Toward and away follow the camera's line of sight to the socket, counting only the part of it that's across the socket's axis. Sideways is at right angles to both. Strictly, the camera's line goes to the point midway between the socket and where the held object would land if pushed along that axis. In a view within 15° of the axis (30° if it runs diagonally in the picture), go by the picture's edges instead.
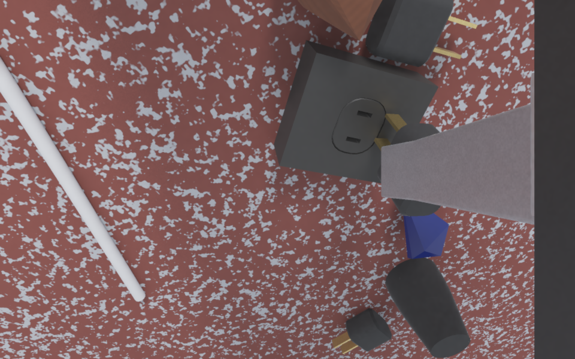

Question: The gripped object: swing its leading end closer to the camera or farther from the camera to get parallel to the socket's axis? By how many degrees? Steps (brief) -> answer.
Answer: If it were straight, the gripped object would be seen about 36° from end-on
It's seen about 45° from end-on
Its rear end leans 45 - 36 = 9° farther from the camera, so its leading end points closer to the camera
=> 9° farther

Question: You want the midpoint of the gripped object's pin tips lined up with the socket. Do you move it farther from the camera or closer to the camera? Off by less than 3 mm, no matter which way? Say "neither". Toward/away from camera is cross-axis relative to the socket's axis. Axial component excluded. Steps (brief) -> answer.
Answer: Leading end at (385,127), socket at (358,127)
Gap along the axis ≈ 1.4 mm
Pushed straight in, it lands at (384,126)
Its miss has a component of 14.8 px farther from the camera
Scale that way ≈ 1.87 px/mm
Offset = 14.8 / 1.87 = 7.9 mm
=> closer

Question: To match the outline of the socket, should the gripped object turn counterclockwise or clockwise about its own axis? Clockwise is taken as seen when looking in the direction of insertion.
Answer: clockwise
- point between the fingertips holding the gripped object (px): (417,172)
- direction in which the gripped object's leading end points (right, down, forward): [-0.23, -0.67, 0.71]
